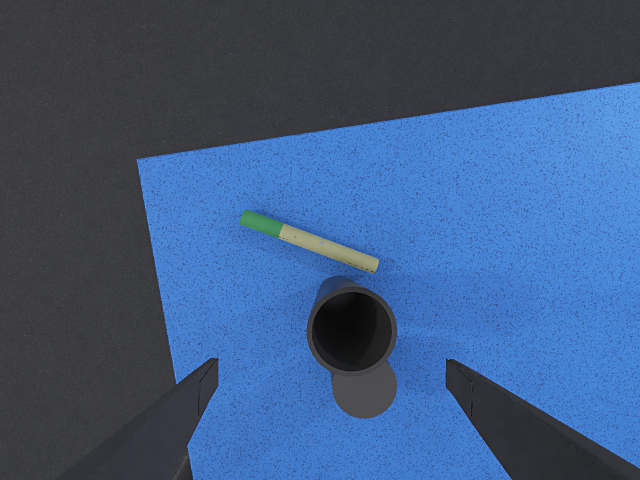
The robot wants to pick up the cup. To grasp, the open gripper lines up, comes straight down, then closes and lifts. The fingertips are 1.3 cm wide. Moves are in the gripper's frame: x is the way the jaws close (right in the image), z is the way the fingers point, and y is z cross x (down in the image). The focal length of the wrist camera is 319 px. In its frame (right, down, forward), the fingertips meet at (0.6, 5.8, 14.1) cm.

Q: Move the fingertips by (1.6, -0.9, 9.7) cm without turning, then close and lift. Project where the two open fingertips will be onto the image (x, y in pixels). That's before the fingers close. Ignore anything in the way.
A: (279, 301) and (413, 302)

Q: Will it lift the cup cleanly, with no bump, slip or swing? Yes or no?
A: Yes
